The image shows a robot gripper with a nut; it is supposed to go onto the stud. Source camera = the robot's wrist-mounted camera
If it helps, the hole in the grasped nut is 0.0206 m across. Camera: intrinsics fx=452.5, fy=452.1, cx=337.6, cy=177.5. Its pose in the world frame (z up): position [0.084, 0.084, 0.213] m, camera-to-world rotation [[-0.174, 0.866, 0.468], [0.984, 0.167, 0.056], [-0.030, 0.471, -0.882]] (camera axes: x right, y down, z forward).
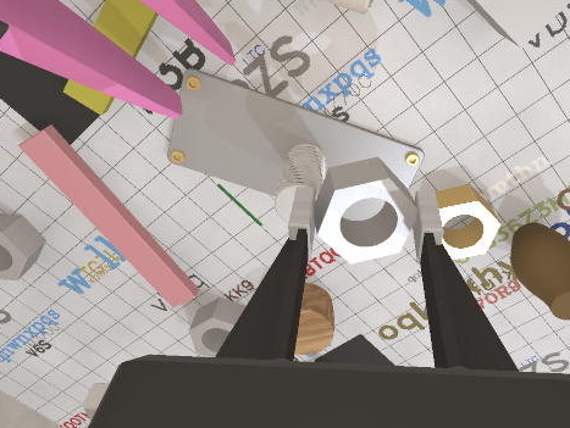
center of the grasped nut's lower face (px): (359,198)
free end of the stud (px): (297,206)
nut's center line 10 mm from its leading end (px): (365,212)
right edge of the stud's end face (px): (319,208)
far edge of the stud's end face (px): (296,224)
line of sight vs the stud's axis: 32°
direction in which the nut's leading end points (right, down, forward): [-0.14, -0.47, 0.87]
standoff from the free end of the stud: 8.9 mm
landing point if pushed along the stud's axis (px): (359,187)
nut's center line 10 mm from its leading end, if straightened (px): (360,212)
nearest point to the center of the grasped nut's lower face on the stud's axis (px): (295,218)

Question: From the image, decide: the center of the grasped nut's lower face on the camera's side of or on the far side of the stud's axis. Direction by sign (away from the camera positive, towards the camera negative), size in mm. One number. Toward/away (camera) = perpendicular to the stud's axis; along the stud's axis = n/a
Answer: -11.7

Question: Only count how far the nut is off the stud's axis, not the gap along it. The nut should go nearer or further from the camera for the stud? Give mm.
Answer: Further, 11.7 mm.

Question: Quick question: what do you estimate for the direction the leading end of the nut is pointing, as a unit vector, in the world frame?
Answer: [0.03, -0.17, -0.99]

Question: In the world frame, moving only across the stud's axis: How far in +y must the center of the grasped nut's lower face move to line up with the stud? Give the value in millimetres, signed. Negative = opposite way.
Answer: -23.2

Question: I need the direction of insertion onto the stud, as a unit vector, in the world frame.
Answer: [0.00, 0.00, -1.00]

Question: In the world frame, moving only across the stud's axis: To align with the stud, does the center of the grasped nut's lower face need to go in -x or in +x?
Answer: +x

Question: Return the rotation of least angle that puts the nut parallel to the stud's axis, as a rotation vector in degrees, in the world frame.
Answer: [10, 1, 0]

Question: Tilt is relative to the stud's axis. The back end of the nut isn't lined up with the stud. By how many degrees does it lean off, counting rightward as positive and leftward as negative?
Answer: +10°

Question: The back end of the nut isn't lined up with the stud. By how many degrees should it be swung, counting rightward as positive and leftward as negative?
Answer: -10°
